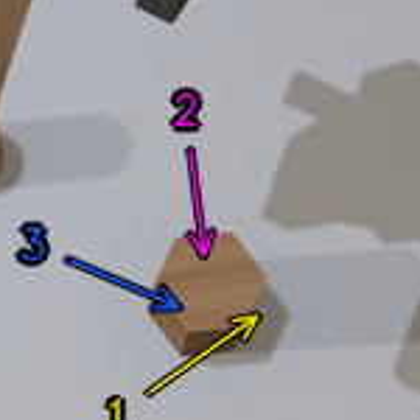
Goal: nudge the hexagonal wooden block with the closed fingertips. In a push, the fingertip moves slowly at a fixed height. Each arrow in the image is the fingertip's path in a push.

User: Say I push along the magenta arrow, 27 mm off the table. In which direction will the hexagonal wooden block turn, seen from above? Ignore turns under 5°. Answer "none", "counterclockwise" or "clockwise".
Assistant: none
